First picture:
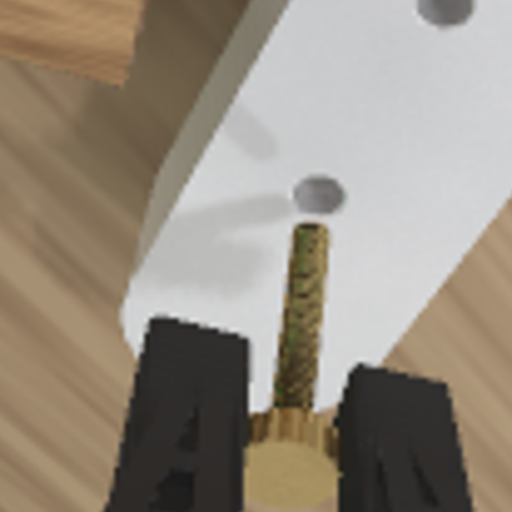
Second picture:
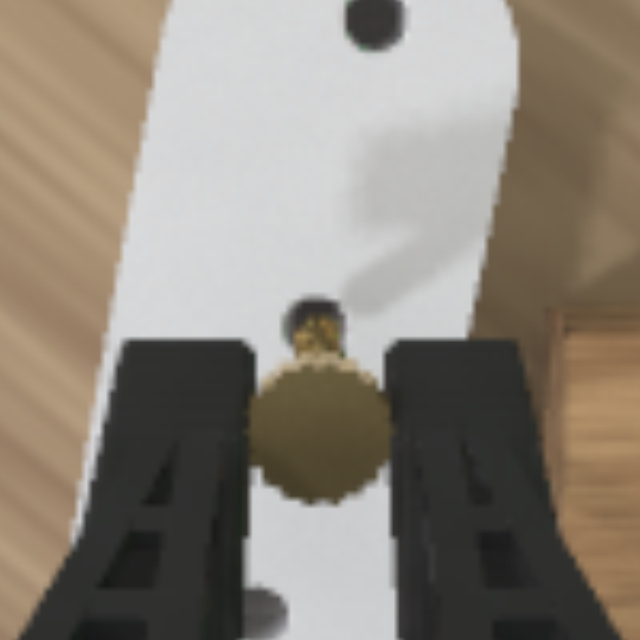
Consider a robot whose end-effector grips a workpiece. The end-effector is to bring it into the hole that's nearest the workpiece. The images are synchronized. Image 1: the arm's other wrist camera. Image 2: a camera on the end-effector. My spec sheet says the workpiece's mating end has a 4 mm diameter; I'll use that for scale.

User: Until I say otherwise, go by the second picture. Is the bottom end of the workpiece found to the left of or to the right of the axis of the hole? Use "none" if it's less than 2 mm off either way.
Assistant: none
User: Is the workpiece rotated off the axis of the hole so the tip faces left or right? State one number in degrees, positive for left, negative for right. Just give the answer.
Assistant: 0.1
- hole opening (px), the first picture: (318,197)
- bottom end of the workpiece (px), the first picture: (311,233)
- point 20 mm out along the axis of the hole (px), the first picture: (303,332)
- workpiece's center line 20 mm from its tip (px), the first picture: (295,376)
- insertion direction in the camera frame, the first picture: [0.08, -0.60, 0.80]
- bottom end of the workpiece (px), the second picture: (319,337)
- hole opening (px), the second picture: (316,327)
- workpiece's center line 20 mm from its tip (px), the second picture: (319,393)
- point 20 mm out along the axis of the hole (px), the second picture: (315,378)
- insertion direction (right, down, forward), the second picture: [0.00, -0.03, 1.00]
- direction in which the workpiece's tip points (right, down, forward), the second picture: [0.00, -0.04, 1.00]
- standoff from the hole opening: 6 mm
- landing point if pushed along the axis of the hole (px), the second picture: (319,325)
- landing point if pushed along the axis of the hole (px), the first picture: (315,198)
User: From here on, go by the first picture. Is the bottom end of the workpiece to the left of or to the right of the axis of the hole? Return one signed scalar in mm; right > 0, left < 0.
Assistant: 0
